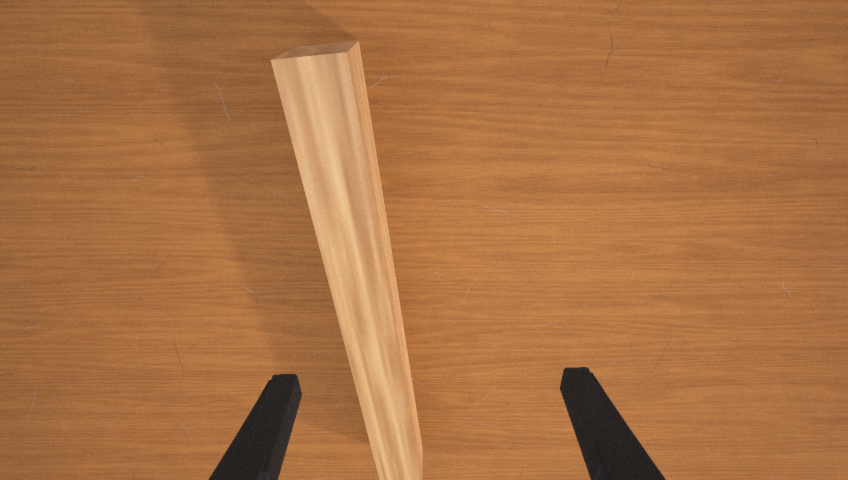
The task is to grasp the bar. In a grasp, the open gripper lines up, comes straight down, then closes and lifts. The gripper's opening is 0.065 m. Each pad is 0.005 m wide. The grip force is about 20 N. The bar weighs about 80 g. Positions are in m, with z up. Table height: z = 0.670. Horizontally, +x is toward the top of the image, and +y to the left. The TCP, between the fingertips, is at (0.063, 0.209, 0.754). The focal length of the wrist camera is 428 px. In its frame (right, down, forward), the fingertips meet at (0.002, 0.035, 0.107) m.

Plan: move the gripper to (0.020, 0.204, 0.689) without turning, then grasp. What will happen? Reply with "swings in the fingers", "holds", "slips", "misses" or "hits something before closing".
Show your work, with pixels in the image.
Open fingertips: (363, 329) and (513, 325)
Their height above the table: 0.019 m
Way in: a finger hits the bar at (357, 336).
Answer: hits something before closing
